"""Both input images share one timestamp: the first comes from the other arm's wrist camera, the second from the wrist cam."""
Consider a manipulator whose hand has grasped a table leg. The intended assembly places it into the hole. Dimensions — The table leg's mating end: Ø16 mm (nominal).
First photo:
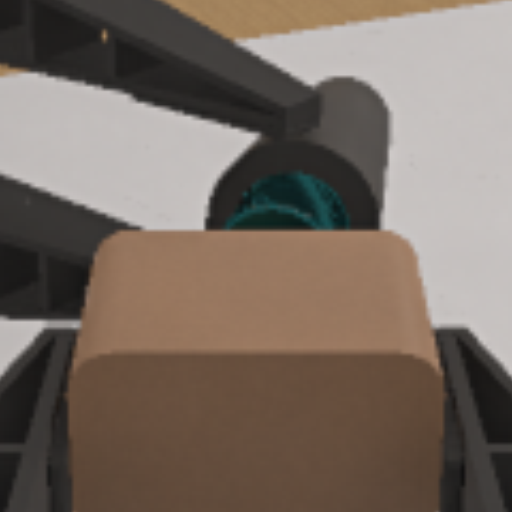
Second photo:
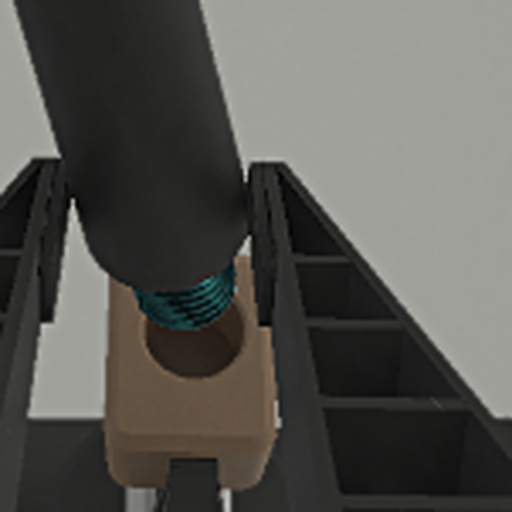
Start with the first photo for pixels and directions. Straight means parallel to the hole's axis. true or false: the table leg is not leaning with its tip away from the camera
true
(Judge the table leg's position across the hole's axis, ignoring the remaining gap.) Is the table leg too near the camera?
No
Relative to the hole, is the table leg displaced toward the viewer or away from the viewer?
Away from the viewer
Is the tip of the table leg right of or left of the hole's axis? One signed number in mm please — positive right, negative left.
-1
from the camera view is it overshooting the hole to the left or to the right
to the left
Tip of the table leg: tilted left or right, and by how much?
Left by 7°
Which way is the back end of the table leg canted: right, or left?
It's canted right.
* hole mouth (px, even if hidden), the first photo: (282, 336)
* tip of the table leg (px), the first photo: (273, 267)
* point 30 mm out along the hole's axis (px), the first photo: (279, 231)
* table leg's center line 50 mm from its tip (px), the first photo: (314, 182)
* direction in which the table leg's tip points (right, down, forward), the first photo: [-0.13, 0.30, -0.95]
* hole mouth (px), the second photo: (194, 328)
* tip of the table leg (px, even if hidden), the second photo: (186, 286)
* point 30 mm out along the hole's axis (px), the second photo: (200, 265)
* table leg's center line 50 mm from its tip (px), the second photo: (133, 96)
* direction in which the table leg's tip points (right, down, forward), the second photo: [0.14, 0.55, 0.83]
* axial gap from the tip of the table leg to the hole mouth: 23 mm
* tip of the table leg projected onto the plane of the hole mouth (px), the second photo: (182, 333)
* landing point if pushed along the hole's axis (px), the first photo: (274, 352)
